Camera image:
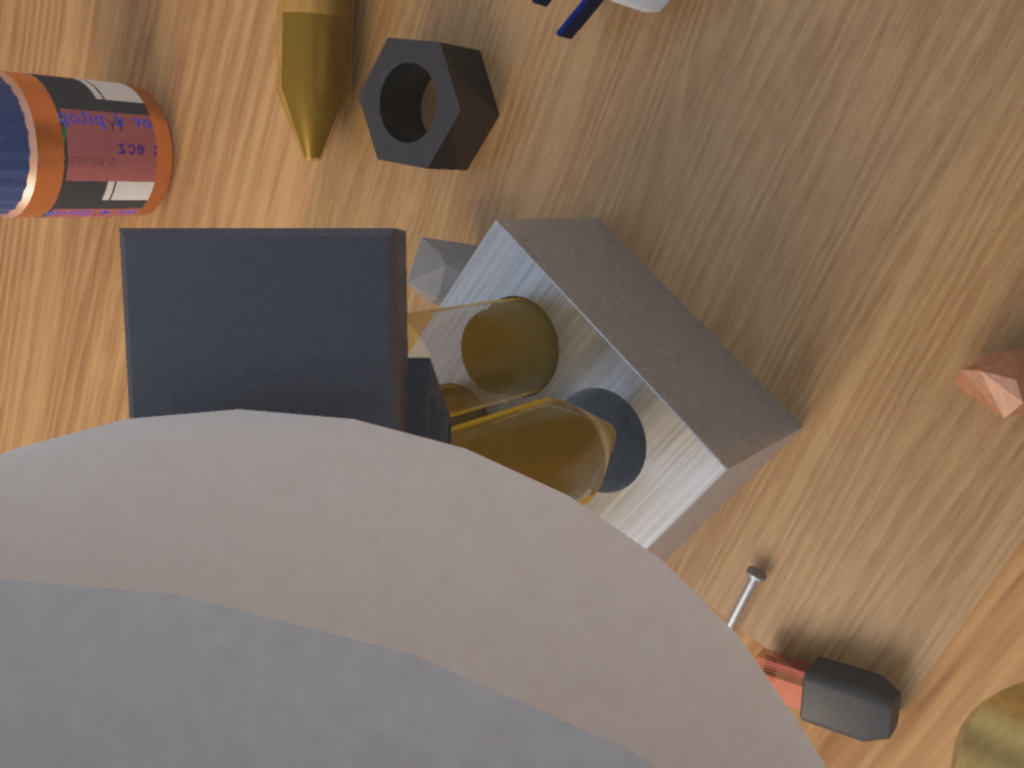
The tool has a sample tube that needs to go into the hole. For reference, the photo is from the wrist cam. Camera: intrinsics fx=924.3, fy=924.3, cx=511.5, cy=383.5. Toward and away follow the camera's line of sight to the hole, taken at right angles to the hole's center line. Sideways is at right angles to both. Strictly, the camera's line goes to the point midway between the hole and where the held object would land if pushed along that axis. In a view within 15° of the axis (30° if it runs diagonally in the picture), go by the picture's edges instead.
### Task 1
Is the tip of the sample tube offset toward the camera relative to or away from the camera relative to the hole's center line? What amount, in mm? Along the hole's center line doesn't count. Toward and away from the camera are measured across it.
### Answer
toward, 5.0 mm
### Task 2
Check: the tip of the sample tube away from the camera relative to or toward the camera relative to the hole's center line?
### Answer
toward
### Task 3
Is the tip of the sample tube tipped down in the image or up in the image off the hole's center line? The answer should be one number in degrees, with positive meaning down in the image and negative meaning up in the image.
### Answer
-1
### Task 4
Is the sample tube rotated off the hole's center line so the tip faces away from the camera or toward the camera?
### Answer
away
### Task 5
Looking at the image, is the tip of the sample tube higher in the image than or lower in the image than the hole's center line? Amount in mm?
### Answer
higher, 1.0 mm
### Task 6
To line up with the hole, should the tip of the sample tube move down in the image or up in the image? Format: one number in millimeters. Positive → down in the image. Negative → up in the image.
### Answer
1.0
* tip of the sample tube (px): [604, 434]
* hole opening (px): [598, 440]
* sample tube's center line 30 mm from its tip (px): [539, 461]
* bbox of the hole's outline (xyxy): [554, 388, 646, 492]
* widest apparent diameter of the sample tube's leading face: 27 px
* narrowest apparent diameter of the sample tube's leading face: 23 px
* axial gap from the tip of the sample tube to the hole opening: 4.1 mm
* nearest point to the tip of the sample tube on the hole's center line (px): [590, 444]
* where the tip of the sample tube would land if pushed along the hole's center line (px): [612, 430]
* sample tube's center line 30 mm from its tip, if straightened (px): [534, 460]
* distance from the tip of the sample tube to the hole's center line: 5.1 mm
